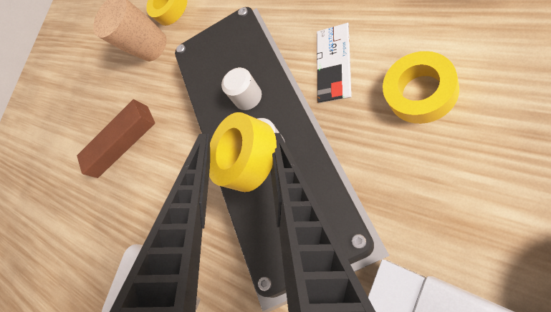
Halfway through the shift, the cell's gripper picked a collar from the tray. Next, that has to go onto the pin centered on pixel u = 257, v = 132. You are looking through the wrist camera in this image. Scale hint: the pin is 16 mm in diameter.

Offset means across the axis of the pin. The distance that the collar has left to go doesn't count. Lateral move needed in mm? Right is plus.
-2 mm
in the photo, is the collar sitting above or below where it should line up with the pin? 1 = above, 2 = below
2
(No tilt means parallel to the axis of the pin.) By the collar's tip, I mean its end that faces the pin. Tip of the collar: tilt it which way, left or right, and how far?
28.6° to the left
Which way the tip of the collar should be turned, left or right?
It should be turned to the left.
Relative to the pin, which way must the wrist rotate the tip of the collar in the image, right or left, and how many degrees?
Left, 28.6 degrees
